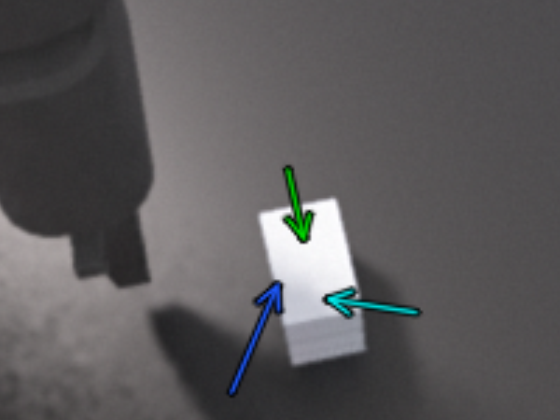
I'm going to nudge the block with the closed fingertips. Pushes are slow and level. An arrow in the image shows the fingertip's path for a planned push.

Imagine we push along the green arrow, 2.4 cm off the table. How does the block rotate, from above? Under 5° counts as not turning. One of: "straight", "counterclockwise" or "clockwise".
straight
